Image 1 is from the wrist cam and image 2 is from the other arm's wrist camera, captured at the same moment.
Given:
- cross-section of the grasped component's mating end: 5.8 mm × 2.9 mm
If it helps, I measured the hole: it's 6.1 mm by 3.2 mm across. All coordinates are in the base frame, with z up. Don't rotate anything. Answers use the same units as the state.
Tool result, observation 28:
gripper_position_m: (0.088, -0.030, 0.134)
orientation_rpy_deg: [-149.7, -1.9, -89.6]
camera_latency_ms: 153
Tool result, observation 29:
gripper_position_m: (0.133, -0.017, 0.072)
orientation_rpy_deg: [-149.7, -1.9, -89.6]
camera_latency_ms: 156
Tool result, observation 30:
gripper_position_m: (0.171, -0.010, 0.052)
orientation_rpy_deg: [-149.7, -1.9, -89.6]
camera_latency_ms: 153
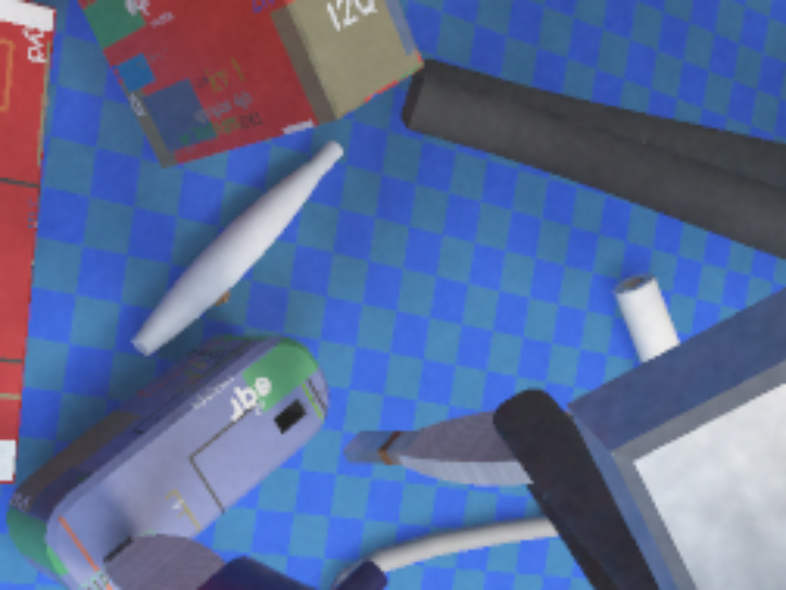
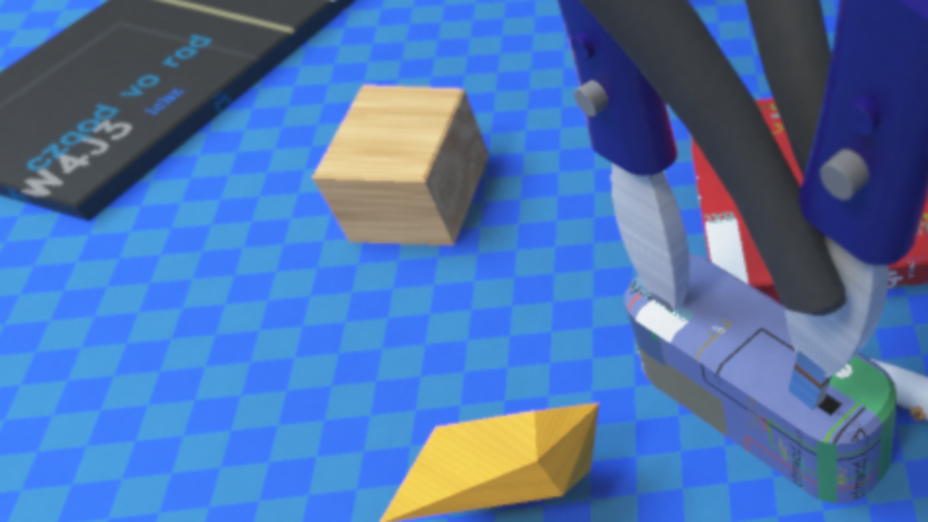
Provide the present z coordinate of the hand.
0.052
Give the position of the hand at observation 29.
(0.133, -0.017, 0.072)
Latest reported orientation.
[-149.7, -1.9, -89.6]
